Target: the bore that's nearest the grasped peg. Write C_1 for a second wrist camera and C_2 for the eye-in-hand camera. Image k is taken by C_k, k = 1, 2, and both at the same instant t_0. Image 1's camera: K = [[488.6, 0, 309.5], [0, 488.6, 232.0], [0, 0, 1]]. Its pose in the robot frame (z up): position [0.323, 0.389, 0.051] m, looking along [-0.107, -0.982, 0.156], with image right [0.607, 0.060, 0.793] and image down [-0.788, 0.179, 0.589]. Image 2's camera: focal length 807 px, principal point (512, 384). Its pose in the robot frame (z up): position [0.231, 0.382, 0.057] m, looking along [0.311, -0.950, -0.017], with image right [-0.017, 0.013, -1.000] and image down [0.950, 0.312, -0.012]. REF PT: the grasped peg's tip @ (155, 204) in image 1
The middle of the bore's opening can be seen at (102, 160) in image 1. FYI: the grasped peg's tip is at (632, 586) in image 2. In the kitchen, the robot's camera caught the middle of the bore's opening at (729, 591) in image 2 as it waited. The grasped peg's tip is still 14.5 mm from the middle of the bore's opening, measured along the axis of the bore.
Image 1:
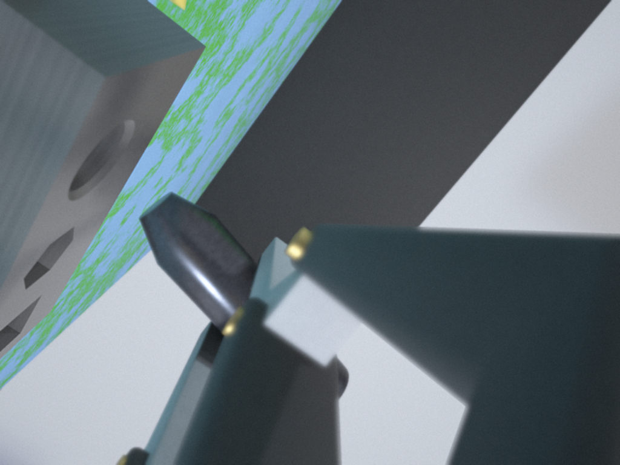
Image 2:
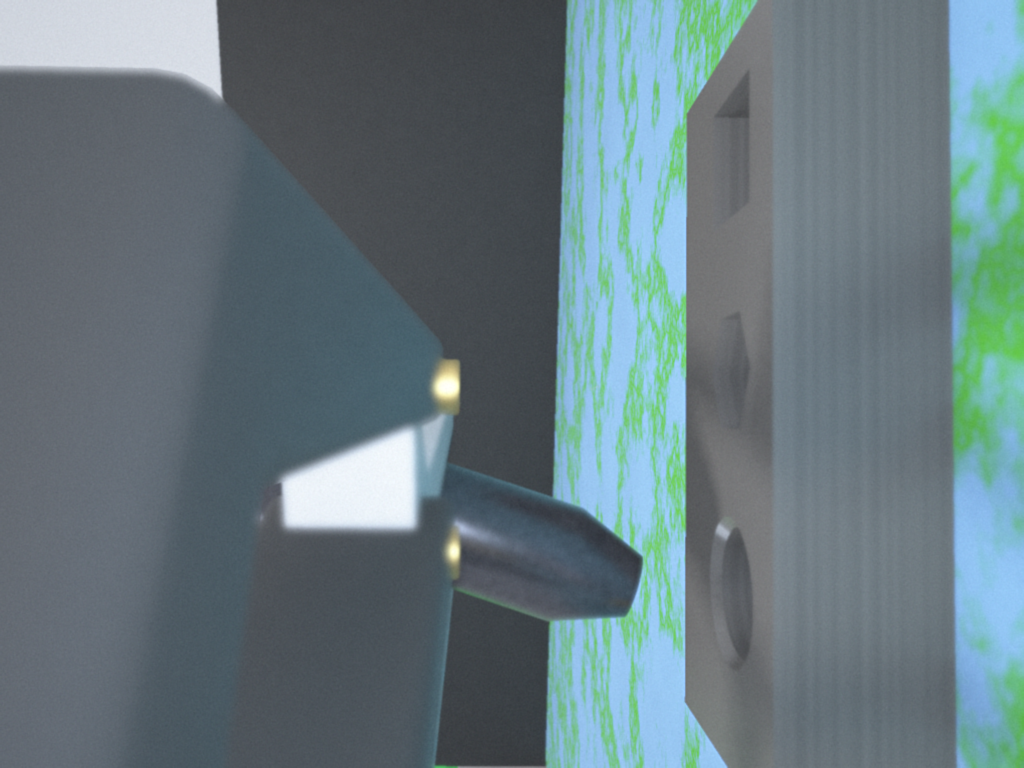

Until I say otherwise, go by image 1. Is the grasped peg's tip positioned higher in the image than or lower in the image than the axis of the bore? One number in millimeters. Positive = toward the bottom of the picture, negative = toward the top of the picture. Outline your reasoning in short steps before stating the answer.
Tip at (155, 204), bore at (102, 160)
Gap along the axis ≈ 14.5 mm
Pushed straight in, it lands at (99, 164)
Its miss has a component of 5.6 px toward the bottom of the picture
Scale that way ≈ 4.64 px/mm
Offset = 5.6 / 4.64 = 1.2 mm
Answer: 1.2

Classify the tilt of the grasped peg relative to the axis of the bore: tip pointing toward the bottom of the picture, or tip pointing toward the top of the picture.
Up

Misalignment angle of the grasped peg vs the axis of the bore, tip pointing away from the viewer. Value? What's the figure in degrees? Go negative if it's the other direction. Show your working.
If it were straight, the grasped peg would be seen about 83° from end-on
It's seen about 95° from end-on
Its back end leans 95 - 83 = 12° away from the viewer, so its tip points toward the viewer
Answer: -12
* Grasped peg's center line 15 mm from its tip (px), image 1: (199, 254)
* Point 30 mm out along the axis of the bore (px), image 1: (216, 241)
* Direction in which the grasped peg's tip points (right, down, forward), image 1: [-0.59, -0.74, -0.32]
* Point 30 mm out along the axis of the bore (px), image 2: (526, 590)
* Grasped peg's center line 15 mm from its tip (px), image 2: (535, 553)
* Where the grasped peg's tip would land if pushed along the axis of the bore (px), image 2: (731, 586)
